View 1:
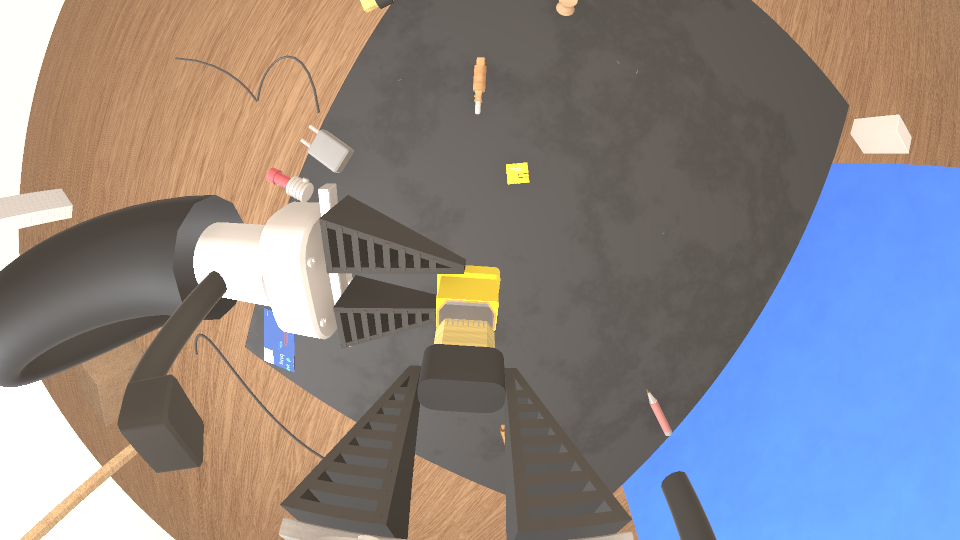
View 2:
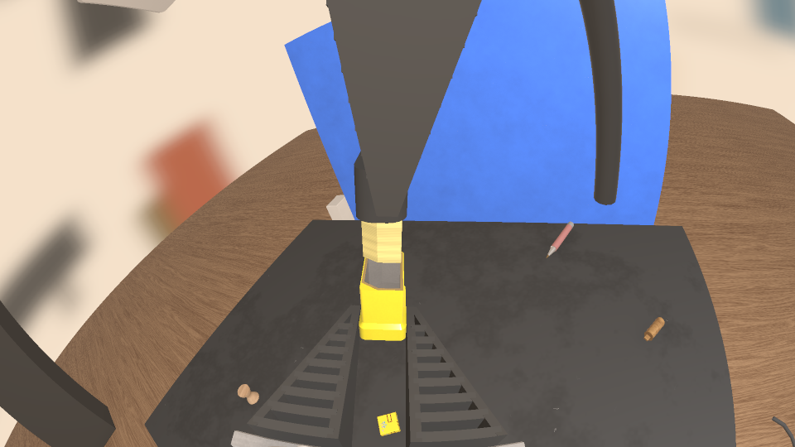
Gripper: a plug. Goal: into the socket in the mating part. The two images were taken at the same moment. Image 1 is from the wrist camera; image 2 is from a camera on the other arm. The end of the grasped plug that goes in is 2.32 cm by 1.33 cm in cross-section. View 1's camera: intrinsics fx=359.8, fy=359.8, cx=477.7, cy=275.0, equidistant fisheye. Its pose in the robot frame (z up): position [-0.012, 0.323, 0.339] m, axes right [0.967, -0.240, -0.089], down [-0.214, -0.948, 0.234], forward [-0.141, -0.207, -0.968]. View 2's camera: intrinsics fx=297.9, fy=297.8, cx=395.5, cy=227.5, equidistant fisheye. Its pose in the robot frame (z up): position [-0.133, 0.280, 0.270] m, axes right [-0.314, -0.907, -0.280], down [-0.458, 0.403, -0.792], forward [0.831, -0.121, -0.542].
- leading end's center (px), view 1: (465, 332)
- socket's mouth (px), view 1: (466, 315)
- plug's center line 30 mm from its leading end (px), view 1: (461, 388)
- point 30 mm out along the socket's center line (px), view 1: (463, 365)
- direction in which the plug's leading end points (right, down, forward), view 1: [0.01, -0.52, 0.86]
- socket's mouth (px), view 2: (383, 269)
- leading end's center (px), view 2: (383, 245)
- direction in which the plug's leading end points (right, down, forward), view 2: [-0.01, 0.88, 0.48]
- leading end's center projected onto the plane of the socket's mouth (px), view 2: (383, 269)
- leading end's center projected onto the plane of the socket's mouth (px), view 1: (466, 315)
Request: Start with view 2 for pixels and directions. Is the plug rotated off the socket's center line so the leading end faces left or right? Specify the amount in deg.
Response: 0°
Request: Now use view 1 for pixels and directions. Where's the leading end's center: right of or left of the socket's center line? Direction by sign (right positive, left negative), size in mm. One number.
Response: -0.1
